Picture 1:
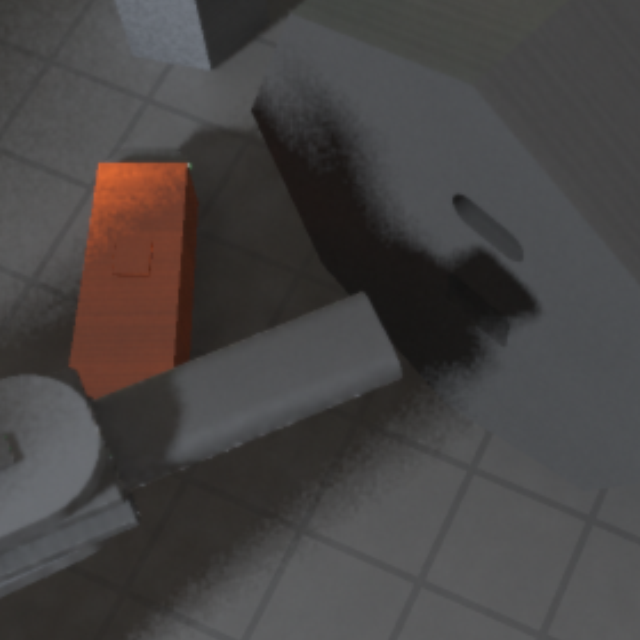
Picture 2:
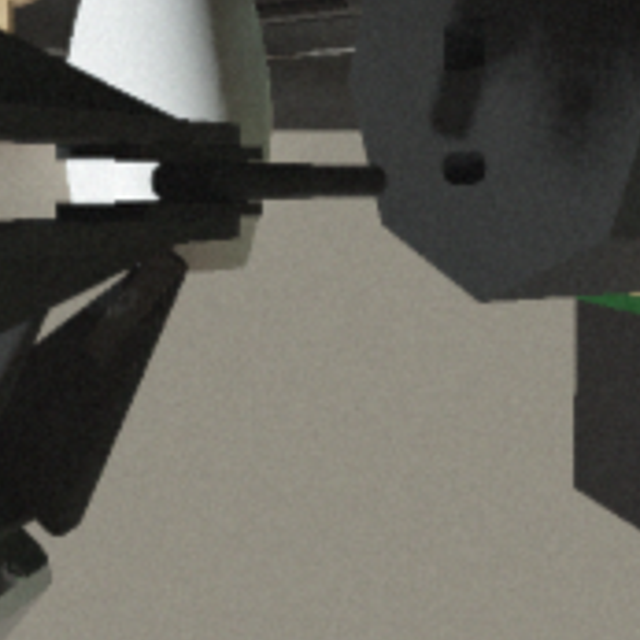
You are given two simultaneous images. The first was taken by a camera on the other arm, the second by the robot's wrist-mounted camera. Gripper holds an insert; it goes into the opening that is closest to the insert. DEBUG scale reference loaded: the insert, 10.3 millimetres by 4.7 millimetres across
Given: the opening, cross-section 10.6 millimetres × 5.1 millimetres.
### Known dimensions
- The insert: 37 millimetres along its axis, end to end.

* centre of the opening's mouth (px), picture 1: (487, 228)
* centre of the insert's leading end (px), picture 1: (381, 334)
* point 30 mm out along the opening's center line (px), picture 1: (292, 409)
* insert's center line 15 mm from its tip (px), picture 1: (247, 389)
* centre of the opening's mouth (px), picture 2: (463, 167)
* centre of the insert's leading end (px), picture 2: (357, 181)
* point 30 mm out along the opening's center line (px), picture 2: (292, 165)
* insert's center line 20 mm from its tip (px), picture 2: (269, 181)
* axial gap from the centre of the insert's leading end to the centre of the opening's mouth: 18.2 mm
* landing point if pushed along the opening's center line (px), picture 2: (457, 181)
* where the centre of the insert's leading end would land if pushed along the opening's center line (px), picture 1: (499, 225)

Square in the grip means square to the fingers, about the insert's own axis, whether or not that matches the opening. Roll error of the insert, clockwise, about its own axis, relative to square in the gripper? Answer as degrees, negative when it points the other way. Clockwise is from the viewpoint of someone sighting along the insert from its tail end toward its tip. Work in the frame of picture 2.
0

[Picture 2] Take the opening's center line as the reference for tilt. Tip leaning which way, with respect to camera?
Away from the camera.

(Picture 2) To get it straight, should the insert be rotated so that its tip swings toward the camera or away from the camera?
Toward the camera

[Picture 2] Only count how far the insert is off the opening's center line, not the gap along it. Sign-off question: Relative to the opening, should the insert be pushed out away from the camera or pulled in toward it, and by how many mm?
In toward the camera, 1.4 mm

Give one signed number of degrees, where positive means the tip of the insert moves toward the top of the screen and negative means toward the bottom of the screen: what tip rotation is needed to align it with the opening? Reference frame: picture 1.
20

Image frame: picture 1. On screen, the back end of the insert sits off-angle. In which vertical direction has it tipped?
Up
